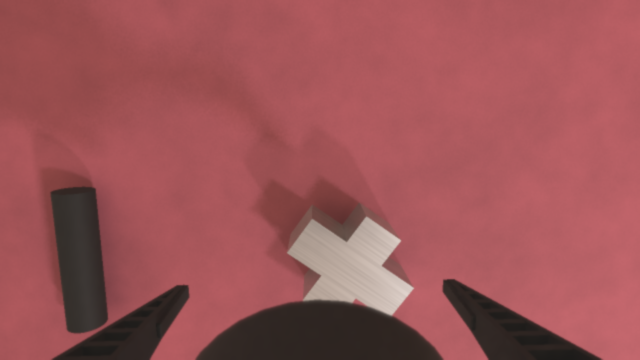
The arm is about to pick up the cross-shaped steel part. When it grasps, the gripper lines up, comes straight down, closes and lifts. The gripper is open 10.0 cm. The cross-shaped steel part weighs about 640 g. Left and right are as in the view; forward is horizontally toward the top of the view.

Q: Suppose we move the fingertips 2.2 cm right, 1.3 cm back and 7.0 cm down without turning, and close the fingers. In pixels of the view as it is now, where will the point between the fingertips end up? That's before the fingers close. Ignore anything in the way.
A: (353, 251)

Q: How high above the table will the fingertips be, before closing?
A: 1.9 cm

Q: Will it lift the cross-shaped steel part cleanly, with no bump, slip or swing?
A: Yes
